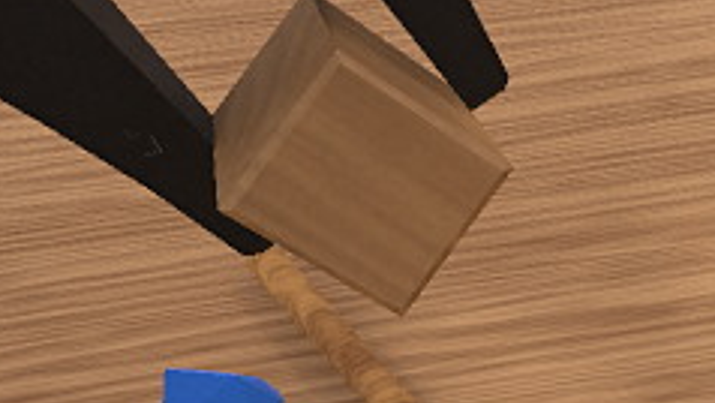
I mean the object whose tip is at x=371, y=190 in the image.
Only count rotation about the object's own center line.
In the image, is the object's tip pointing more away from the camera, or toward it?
Toward

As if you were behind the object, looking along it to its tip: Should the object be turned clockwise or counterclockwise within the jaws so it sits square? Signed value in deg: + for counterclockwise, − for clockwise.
18

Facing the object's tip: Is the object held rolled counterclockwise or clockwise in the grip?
Counterclockwise

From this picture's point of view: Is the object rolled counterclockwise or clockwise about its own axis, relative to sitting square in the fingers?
Counterclockwise
